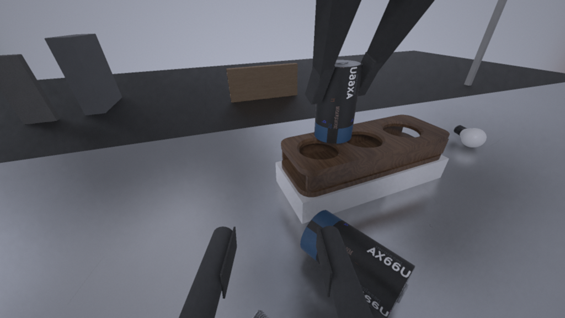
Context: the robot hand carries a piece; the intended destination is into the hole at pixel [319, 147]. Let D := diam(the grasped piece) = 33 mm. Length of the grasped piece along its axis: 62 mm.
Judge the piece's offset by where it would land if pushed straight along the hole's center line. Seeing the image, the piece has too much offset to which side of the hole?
The right
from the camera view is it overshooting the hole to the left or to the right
to the right
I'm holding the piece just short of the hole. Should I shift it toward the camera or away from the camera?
I should shift it toward the camera.
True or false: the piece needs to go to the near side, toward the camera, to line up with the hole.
True
